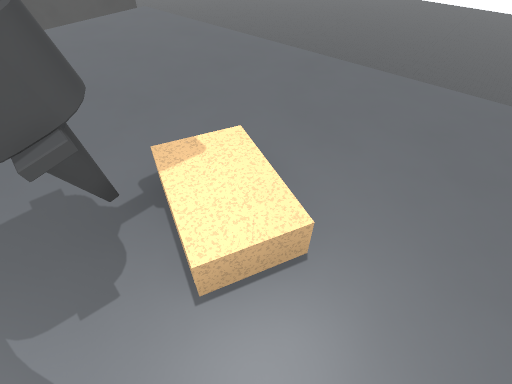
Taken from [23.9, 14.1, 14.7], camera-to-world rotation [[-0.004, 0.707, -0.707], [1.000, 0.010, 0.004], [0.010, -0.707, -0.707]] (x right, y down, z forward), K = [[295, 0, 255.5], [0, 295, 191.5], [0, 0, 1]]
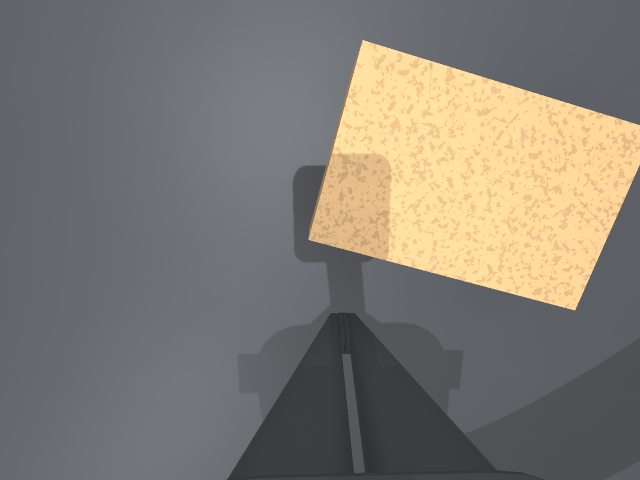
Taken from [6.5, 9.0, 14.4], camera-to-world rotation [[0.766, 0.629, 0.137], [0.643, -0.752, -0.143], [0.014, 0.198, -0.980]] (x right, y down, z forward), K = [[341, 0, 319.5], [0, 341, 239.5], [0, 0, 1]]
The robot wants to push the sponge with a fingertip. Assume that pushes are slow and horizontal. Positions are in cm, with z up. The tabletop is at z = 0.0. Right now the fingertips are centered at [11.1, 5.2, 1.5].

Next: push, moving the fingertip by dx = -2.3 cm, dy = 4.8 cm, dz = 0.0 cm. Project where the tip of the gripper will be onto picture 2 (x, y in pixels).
[378, 190]

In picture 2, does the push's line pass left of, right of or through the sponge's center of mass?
Left of it

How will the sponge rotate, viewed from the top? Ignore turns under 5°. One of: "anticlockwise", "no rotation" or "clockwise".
clockwise

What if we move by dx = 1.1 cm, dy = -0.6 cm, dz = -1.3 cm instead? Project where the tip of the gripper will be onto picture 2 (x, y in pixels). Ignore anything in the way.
[348, 330]

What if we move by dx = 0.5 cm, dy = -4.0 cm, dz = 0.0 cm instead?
[288, 393]
